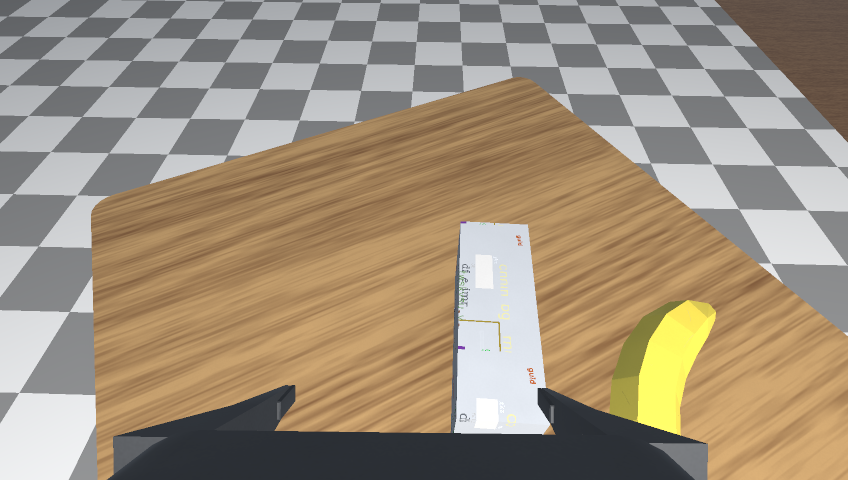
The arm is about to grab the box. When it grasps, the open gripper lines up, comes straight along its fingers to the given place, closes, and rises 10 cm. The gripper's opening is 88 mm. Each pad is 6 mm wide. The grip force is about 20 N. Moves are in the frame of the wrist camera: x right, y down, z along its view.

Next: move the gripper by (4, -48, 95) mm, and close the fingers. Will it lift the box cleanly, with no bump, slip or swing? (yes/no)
no

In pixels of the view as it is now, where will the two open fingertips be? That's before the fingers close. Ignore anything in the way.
(350, 253) and (501, 254)

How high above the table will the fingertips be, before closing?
42 mm

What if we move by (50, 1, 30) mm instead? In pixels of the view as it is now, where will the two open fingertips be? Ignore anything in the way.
(431, 371) and (634, 374)

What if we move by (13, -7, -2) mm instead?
(329, 374) and (574, 377)

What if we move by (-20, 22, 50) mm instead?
(284, 401) and (467, 403)
